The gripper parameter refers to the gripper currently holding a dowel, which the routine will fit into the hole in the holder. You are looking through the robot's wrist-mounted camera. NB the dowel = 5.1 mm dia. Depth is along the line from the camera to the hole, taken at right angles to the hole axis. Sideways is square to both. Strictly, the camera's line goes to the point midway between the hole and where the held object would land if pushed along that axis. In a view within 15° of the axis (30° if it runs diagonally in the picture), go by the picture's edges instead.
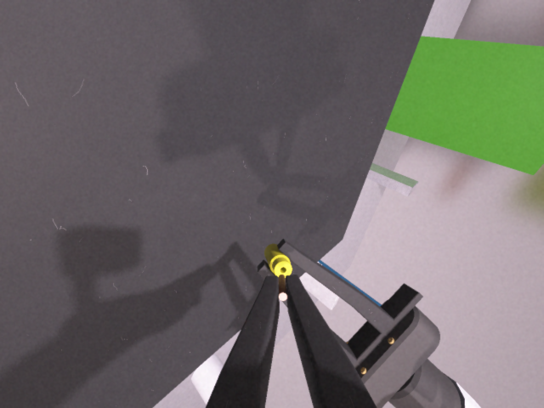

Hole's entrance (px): (283, 270)
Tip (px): (281, 277)
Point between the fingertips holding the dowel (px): (282, 287)
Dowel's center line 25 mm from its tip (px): (282, 293)
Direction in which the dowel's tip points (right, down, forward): [0.02, -0.09, 1.00]
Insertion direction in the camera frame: [-0.19, -0.14, 0.97]
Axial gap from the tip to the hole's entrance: 11.5 mm
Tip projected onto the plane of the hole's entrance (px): (278, 270)
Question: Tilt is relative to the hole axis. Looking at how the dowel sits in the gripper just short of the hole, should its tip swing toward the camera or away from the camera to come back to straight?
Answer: Its tip should swing 8° toward the camera.
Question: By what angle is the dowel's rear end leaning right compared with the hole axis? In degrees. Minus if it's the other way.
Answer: -9
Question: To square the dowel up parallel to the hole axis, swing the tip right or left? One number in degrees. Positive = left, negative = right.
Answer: 9
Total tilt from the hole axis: 12 deg
